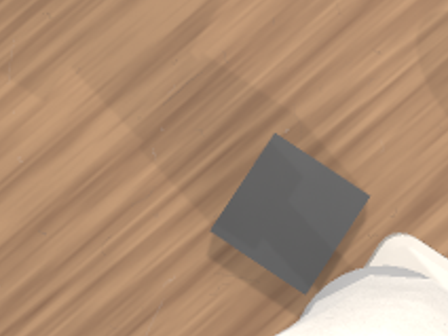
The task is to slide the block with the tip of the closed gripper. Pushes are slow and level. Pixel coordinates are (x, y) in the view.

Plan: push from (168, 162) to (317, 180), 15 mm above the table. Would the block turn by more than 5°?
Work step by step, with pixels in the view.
In the view, it goes mostly right.
The center of mass is at (290, 212).
The push's line passes above the center of mass.
Pushing right, above the center of mass, turns it clockwise.
Answer: Yes
